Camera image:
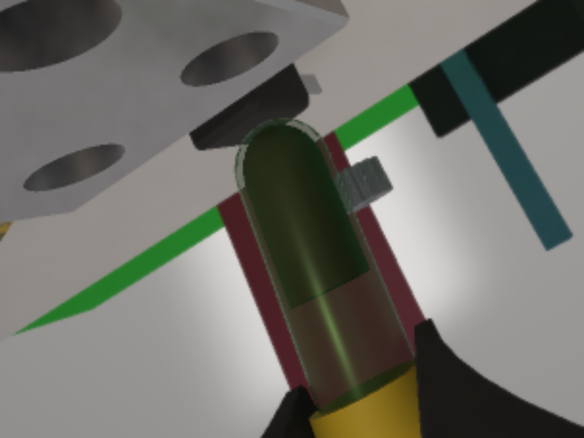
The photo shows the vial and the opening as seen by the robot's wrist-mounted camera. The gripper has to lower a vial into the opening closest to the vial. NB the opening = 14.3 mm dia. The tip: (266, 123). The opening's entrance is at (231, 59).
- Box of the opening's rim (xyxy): [180, 31, 278, 86]
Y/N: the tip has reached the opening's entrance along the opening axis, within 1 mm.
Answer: No
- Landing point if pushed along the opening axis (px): (243, 73)
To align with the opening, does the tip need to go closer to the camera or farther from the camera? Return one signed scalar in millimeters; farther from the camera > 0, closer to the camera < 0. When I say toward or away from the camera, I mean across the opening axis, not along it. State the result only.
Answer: -7.2
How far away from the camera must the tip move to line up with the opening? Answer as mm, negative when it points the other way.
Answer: -7.2
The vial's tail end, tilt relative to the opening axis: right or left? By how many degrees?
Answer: Left, 3°
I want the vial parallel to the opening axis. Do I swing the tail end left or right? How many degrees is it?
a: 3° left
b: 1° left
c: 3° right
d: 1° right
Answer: c
